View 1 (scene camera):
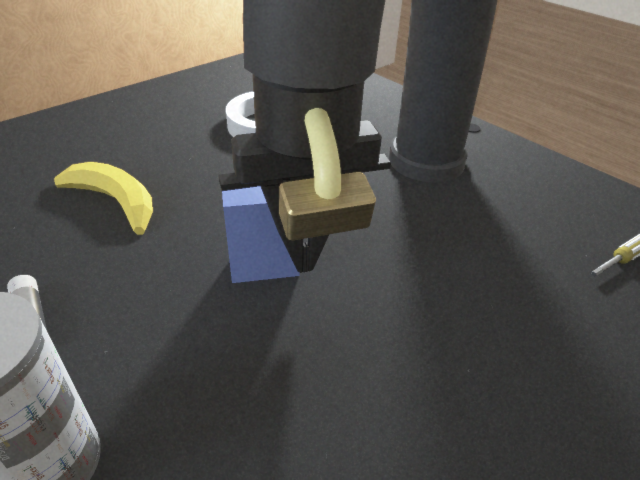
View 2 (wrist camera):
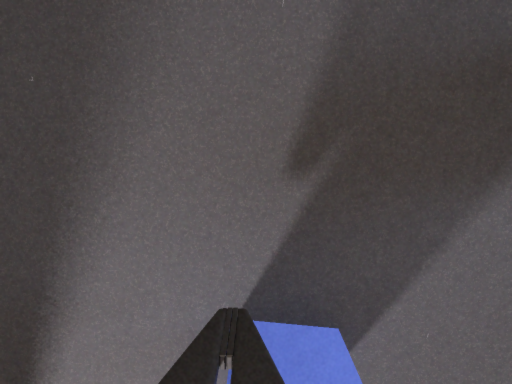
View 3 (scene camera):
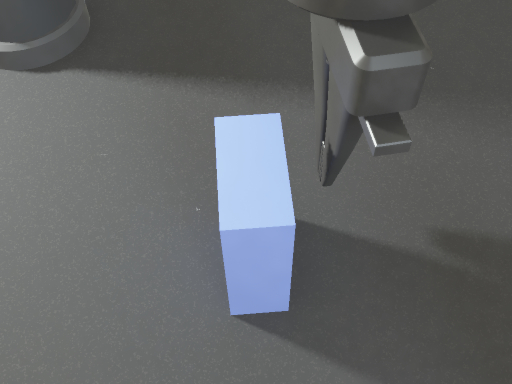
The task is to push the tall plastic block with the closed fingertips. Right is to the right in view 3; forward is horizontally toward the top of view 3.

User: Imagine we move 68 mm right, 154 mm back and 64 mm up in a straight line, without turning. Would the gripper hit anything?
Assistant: No.
